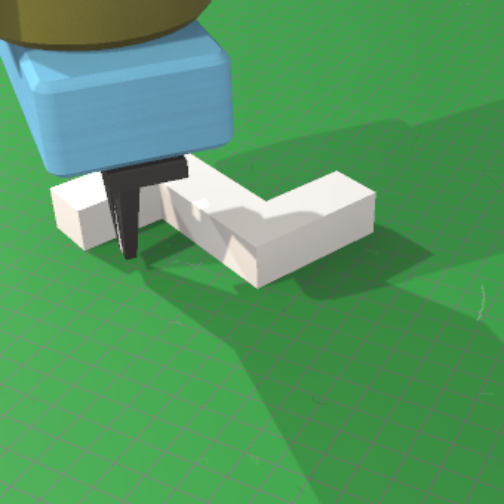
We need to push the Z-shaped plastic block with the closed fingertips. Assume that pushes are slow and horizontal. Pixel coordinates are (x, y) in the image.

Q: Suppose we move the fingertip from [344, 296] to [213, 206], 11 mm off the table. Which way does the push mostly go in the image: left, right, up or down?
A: left

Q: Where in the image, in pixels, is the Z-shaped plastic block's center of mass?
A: [212, 210]

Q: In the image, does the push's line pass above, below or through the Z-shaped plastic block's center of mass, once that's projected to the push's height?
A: Through it

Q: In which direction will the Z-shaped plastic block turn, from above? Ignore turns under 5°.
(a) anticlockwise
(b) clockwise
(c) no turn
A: c
